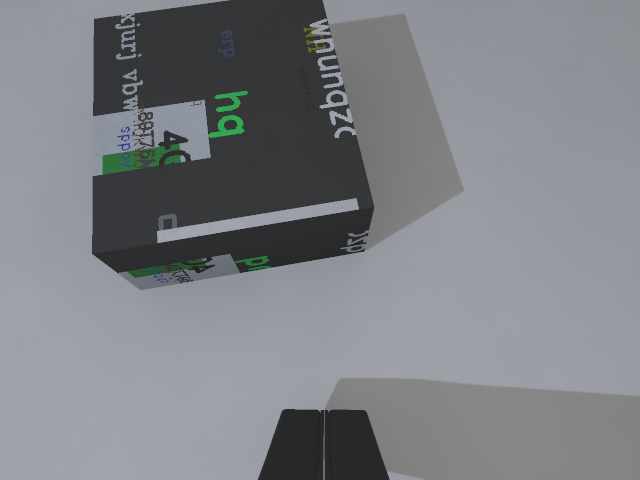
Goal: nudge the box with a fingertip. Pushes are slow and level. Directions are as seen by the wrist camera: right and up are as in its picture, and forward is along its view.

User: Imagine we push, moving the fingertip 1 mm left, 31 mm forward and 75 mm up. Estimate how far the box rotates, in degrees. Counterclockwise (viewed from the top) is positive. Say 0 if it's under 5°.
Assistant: 25

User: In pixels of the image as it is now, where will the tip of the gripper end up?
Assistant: [319, 161]

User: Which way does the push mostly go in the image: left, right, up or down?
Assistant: up

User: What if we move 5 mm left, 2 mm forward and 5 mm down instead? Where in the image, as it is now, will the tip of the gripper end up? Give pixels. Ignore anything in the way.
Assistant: [304, 454]
